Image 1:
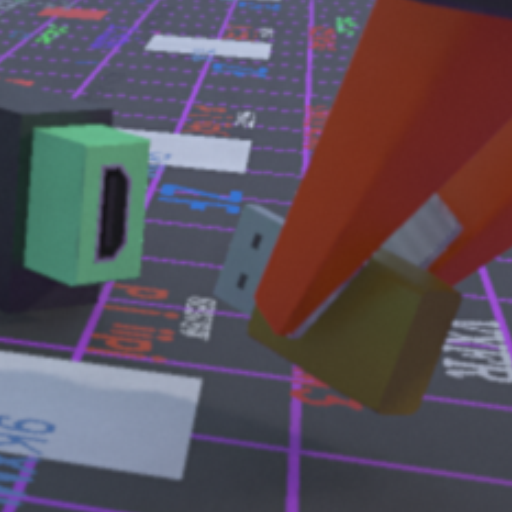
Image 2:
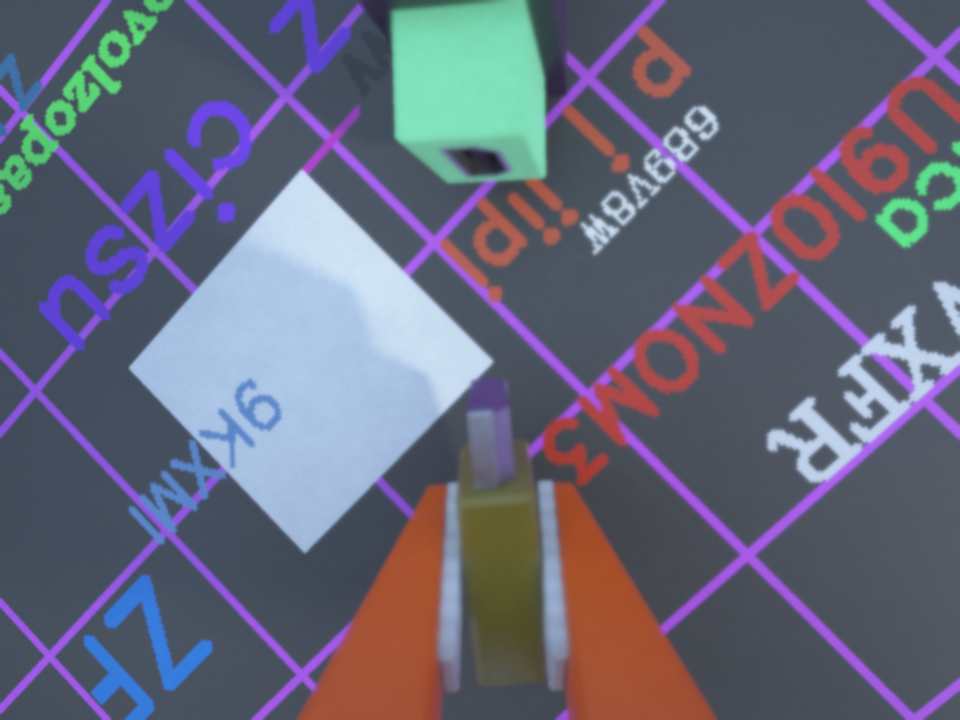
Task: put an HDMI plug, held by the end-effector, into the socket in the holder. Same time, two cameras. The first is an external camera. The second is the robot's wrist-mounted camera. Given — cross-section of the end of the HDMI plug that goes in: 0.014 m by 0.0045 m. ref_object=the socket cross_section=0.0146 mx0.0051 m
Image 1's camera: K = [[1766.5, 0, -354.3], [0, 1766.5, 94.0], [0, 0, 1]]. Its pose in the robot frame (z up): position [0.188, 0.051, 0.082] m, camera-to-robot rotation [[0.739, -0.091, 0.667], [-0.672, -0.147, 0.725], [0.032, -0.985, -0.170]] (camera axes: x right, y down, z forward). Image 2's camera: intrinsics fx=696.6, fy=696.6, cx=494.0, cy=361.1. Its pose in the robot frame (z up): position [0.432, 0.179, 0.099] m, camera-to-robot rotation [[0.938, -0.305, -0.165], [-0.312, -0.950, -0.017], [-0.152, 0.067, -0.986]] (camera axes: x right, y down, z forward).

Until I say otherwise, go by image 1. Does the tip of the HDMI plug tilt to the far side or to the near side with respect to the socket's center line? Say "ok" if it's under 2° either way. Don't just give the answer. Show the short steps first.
If it were straight, the HDMI plug would be seen about 46° from end-on
It's seen about 52° from end-on
Its rear end leans 52 - 46 = 6° to the far side, so its tip points to the near side
Answer: near side
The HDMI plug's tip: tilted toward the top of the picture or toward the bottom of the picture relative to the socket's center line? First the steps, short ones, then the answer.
Tip at (238, 249)
30 mm back along its center line: (406, 345)
If it were straight, that would be at (407, 306)
The difference has a component of 37.4 px toward the bottom of the picture
At about 7.78 px/mm, that's 37.4 / 7.78 = 4.8 mm
Its rear end leans asin(4.8 / 30) = 9° that way, so its tip points toward the top of the picture
Answer: up
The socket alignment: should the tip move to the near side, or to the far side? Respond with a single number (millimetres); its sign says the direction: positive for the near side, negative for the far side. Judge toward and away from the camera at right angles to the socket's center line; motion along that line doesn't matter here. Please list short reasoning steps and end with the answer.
Image 1: tip at (238, 249), socket at (113, 212)
Image 2: tip at (488, 393), socket at (480, 162)
Let g be the gap along the axis, d the offset away from image 1's camera, and s the offset downward in image 1
s ≈ -0.9 mm
In image 1 it looks 18.0 mm out along the axis: 0.67 g + 0.74 d = 18.0
In image 2 it looks 25.7 mm out along the axis: 0.98 g + 0.03 d + 0.21 s = 25.7
Solving: g = 26.4 mm, d = 0.4 mm
Answer: 0.4
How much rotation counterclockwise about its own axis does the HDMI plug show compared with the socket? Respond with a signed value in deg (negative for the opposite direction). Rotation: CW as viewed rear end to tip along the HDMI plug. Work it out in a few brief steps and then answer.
Across its tip, its midline runs from (222, 293) to (254, 204)
Matched to the socket, that would run from (227, 293) to (249, 204)
So it's rolled about 9° clockwise
Answer: -9
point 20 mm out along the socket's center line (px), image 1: (203, 243)
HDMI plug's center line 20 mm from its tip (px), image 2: (502, 549)
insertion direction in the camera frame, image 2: [-0.02, -1.00, -0.06]
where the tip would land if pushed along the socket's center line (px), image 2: (483, 161)
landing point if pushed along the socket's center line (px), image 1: (116, 207)
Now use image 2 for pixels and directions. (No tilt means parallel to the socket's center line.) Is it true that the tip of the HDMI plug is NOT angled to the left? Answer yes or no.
no
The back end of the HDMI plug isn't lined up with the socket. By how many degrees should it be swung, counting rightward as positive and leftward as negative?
-4°
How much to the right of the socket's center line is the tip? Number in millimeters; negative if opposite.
0.4
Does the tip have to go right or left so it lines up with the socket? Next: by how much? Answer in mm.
0.4 mm left
